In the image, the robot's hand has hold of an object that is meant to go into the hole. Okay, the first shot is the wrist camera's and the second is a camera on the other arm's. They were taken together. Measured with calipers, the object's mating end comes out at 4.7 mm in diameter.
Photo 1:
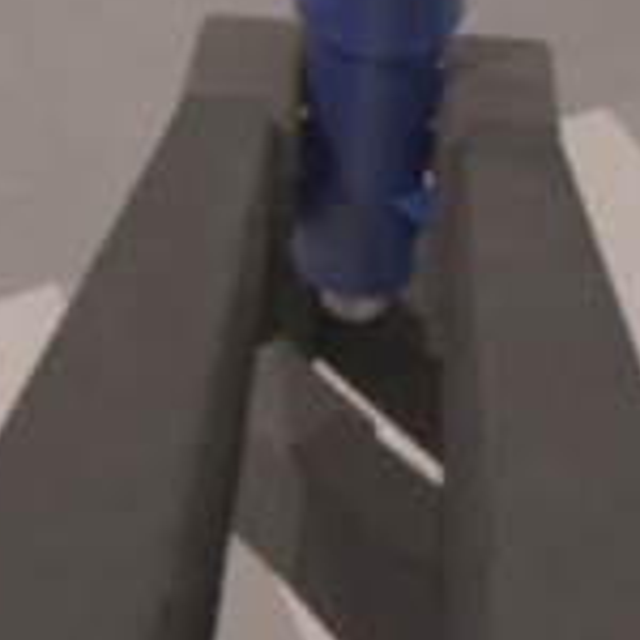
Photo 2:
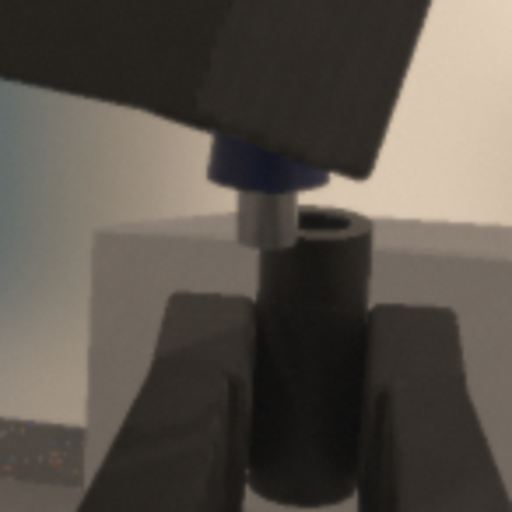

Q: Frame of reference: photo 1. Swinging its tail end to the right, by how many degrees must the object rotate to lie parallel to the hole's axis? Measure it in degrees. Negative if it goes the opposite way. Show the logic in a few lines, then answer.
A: Tip at [354, 295]
20 mm back along its center line: [370, 106]
If it were straight, that would be at [377, 106]
The difference has a component of 7.5 px to the left
At about 14.45 px/mm, that's 7.5 / 14.45 = 0.5 mm
Its tail end leans asin(0.5 / 20) = 1° that way, so its tip points to the right
Final answer: 1
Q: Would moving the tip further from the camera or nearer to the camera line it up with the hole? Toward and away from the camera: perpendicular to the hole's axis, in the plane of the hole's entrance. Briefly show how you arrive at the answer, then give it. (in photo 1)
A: Photo 1: tip at [354, 295], hole at [272, 192]
Photo 2: tip at [266, 241], hole at [317, 221]
Let g be the gap along the axis, d the offset away from photo 1's camera, and s the offset to the right in photo 1
s ≈ 7.1 mm
In photo 1 it looks -7.2 mm out along the axis: 0.68 g + 0.73 d - 0.02 s = -7.2
In photo 2 it looks -1.8 mm out along the axis: 0.96 g + 0.19 d - 0.21 s = -1.8
Solving: g = 2.0 mm, d = -11.5 mm
Final answer: Further
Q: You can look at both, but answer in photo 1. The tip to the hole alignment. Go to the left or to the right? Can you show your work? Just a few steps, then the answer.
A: Tip at [354, 295], hole at [272, 192]
Gap along the axis ≈ 2.0 mm
Pushed straight in, it lands at [352, 312]
Its miss has a component of 92.0 px to the right
Scale that way ≈ 12.99 px/mm
Offset = 92.0 / 12.99 = 7.1 mm
Final answer: Left
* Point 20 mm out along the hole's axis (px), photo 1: [287, 6]
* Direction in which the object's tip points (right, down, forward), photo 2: [-0.04, 0.97, 0.25]
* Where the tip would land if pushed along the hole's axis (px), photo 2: [265, 265]
